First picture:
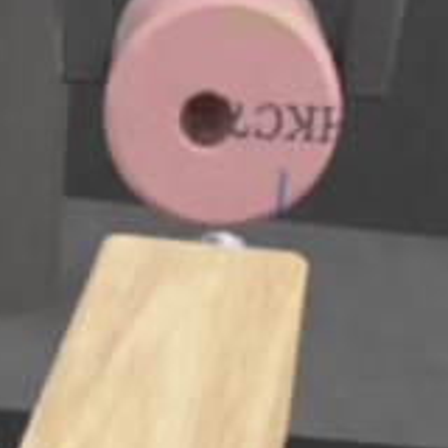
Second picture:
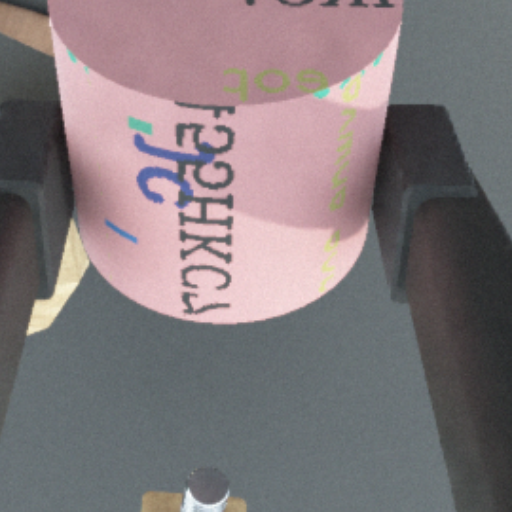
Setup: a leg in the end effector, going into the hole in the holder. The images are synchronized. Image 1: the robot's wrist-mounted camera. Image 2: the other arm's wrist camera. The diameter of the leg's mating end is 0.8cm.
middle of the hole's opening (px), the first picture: (206, 121)
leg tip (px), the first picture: (219, 263)
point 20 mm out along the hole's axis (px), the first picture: (208, 160)
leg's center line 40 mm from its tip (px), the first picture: (175, 409)
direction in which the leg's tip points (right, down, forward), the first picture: [0.17, -0.53, 0.83]
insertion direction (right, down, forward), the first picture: [0.04, -0.55, 0.84]
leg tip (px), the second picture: (208, 486)
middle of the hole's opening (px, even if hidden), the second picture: (204, 211)
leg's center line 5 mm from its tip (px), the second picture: (204, 499)
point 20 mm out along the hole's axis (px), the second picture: (205, 306)
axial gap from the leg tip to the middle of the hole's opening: 68.4 mm
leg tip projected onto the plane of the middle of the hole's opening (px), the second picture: (206, 226)
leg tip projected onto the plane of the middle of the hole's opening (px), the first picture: (209, 105)

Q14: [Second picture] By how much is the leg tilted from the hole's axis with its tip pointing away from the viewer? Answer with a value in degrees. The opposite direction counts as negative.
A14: 0

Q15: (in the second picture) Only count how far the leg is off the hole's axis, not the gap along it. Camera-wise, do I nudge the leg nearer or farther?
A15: farther

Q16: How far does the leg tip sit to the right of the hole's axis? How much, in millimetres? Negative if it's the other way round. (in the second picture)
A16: 0.2

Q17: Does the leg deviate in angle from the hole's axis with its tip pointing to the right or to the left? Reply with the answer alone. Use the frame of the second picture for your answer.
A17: right

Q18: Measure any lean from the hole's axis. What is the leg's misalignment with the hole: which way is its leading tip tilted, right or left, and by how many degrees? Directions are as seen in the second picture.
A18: Right, 7 degrees
